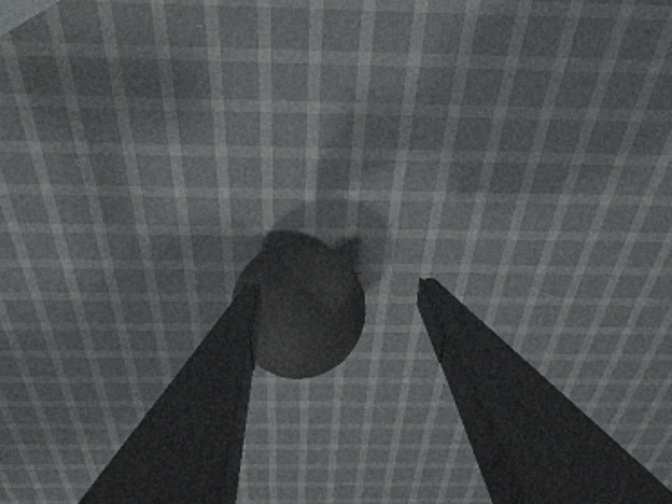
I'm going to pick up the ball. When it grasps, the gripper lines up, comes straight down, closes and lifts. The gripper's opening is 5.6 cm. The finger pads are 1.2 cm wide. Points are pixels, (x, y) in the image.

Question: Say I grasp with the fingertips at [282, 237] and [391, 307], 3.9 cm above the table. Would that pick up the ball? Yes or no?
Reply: No
